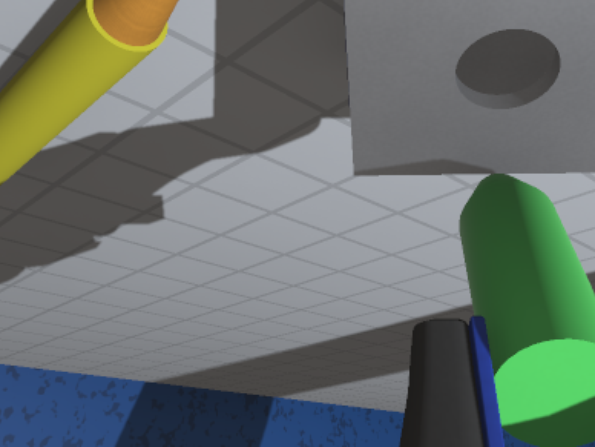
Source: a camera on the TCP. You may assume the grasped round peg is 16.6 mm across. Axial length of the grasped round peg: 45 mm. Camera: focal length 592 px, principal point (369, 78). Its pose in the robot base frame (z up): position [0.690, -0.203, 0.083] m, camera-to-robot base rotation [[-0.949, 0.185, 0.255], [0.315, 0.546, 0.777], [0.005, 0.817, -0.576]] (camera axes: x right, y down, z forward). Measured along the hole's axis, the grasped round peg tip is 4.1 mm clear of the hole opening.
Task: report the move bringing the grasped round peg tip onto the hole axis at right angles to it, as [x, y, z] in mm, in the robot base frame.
[-6.5, -24.6, -6.5]
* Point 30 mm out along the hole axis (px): (550, 226)
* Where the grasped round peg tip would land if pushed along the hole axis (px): (494, 176)
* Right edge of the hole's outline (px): (560, 59)
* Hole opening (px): (507, 71)
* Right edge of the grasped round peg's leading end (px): (521, 188)
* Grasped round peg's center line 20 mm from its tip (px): (519, 261)
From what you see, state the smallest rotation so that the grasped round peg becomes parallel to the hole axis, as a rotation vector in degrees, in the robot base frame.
[-20, 4, -1]
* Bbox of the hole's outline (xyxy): [455, 29, 560, 108]
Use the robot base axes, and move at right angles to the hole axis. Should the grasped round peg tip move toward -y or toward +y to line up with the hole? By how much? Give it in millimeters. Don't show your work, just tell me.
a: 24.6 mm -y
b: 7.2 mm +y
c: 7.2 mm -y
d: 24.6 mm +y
a
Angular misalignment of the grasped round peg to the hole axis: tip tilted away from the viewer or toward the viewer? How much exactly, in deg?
Away, 21°
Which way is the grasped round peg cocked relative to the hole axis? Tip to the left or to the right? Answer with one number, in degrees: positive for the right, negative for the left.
-4
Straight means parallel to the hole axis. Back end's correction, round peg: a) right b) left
b
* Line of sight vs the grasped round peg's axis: 32°
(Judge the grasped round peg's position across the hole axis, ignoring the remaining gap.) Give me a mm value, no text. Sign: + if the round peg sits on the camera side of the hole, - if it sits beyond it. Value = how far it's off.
-25.5
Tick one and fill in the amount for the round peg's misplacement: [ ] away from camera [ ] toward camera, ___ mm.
Away from camera, 25.5 mm
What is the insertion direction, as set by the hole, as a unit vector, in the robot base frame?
[0.07, 0.23, -0.97]
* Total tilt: 21°
